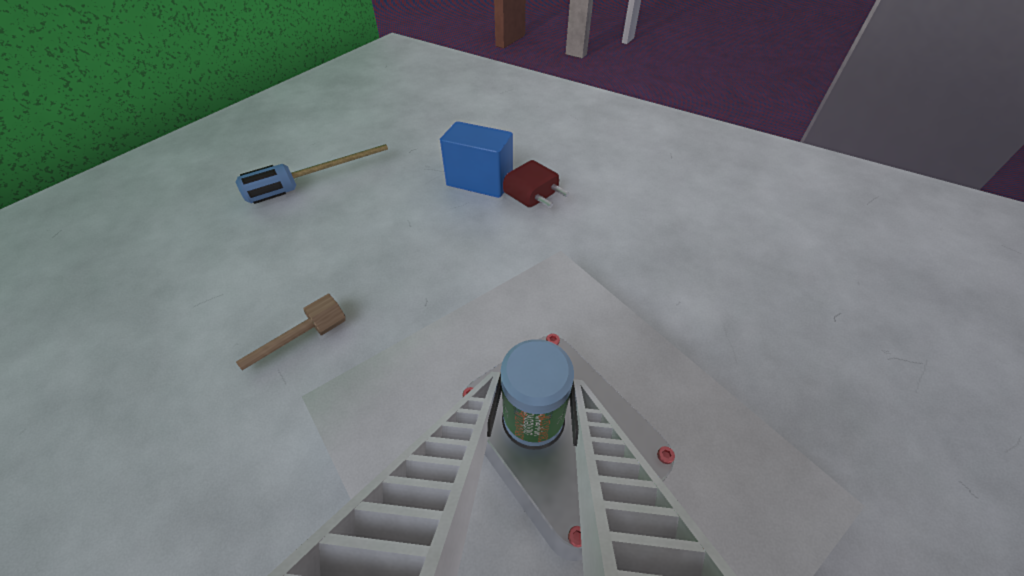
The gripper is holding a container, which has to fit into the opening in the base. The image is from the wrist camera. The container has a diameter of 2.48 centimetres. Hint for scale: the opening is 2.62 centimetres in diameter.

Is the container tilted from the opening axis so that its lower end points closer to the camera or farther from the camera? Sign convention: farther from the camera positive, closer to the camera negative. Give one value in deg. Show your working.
Lower end at (533, 417)
30 mm back along its center line: (536, 386)
If it were straight, that would be at (536, 381)
The difference has a component of 4.9 px closer to the camera
At about 2.48 px/mm, that's 4.9 / 2.48 = 2.0 mm
Its top leans asin(2.0 / 30) = 4° that way, so its lower end points farther from the camera
=> +4
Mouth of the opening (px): (533, 418)
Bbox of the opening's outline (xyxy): [502, 389, 565, 449]
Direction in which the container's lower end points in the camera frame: [0.01, 0.61, 0.79]

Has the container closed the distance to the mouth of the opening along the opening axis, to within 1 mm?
Yes
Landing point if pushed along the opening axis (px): (533, 418)
